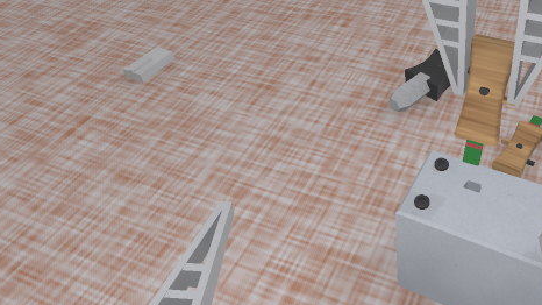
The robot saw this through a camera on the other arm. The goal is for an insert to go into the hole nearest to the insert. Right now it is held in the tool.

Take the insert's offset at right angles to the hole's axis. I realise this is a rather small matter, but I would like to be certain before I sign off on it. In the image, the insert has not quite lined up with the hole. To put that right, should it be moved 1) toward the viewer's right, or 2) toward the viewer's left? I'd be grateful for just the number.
1
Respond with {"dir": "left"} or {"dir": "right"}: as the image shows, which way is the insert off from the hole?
{"dir": "left"}
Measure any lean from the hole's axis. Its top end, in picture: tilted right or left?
right
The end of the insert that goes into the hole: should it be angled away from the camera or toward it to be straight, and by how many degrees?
Away from the camera, 19°
